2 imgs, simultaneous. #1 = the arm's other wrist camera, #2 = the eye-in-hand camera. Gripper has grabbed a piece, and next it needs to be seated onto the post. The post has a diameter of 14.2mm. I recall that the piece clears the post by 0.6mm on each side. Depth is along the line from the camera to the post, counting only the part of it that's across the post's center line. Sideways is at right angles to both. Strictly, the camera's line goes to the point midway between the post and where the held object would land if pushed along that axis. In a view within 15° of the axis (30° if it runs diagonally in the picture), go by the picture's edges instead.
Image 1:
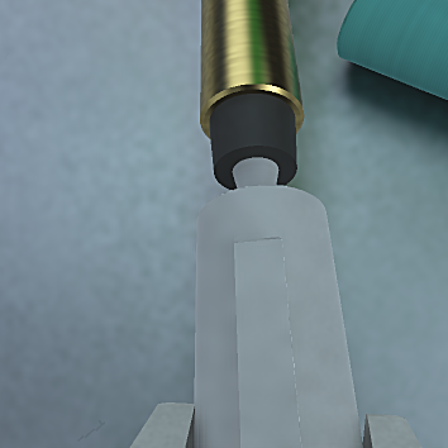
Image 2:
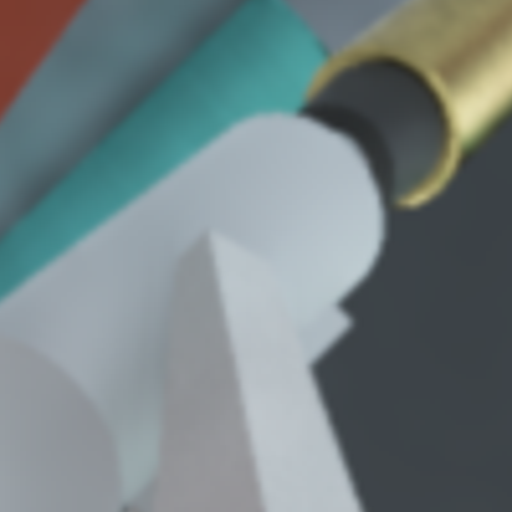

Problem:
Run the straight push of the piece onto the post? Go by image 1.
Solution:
Yes. It's lined up and straight, so push it straight on.
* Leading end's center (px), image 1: [261, 219]
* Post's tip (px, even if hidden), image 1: [257, 207]
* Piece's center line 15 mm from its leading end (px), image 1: [269, 323]
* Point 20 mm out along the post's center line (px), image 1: [267, 347]
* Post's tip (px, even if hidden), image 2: [303, 193]
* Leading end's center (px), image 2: [291, 207]
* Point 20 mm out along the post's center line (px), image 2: [196, 286]
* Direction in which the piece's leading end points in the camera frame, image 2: [0.57, -0.52, 0.64]
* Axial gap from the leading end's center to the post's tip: 2.2 mm
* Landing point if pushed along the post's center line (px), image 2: [302, 198]
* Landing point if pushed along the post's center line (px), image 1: [260, 206]
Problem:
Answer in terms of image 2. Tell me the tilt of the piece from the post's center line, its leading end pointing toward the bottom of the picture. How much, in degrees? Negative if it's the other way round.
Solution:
0.1
